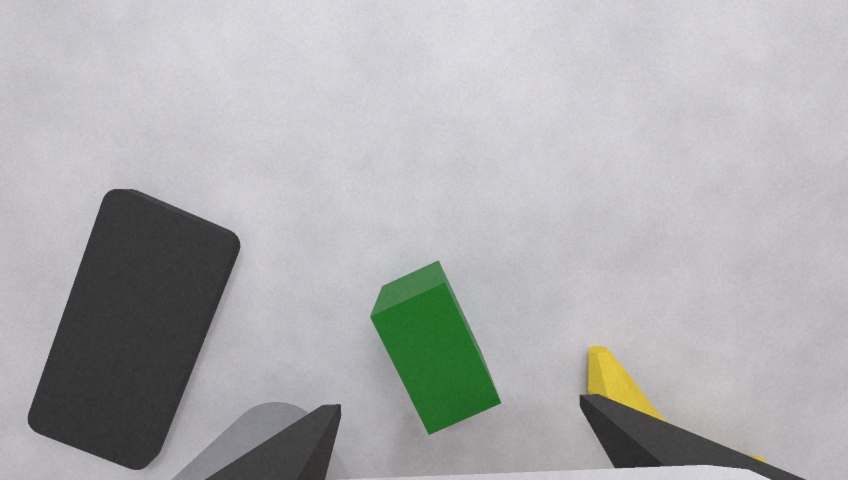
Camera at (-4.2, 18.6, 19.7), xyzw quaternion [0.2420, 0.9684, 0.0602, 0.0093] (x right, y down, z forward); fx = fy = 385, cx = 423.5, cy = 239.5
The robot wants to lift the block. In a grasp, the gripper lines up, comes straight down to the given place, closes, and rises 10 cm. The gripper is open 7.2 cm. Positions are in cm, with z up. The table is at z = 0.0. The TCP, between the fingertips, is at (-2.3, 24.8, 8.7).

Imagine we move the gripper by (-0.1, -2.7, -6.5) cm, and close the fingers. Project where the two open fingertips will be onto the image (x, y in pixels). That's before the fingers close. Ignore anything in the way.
(341, 281) and (498, 275)

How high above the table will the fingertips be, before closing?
2.3 cm

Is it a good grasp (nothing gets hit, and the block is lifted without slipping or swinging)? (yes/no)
no
